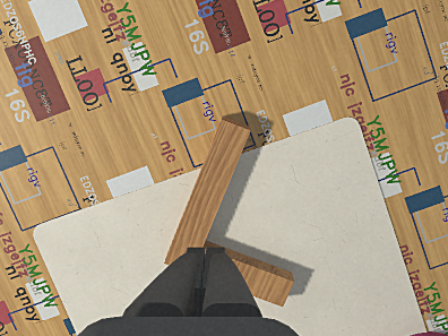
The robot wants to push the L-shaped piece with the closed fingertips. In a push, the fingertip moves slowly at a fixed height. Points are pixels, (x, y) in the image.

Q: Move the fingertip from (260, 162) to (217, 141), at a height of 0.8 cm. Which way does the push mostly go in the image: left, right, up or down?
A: left

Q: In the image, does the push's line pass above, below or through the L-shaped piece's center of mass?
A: Above it

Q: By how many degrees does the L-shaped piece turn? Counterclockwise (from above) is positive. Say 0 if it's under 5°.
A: 18
